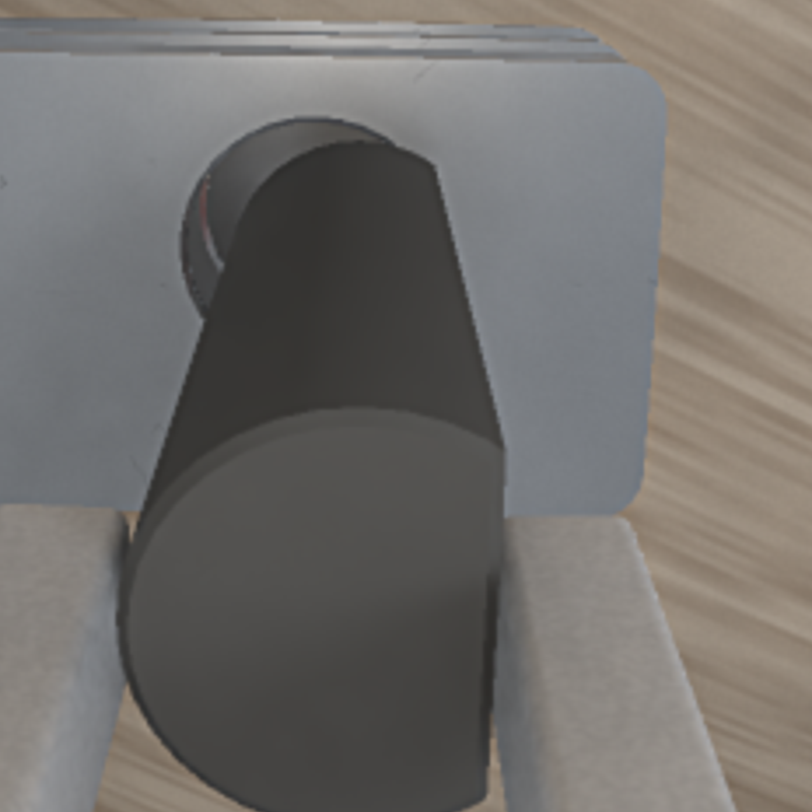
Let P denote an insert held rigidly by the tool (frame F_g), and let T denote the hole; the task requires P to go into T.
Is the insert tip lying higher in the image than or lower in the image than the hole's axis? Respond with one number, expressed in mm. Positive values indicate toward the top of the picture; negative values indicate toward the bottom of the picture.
-2
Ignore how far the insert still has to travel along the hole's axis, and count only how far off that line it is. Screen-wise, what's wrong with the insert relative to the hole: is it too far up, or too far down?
It's too far down on the screen.
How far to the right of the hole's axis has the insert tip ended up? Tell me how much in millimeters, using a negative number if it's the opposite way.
7
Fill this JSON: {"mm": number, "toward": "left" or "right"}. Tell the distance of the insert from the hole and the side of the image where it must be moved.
{"mm": 7, "toward": "left"}
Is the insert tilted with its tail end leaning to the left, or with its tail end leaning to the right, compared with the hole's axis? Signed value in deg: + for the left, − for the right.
0
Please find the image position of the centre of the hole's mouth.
(314, 250)
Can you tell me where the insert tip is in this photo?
(358, 265)
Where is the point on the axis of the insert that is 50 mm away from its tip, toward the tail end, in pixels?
(358, 361)
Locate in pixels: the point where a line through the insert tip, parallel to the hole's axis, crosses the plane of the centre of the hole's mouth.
(358, 261)
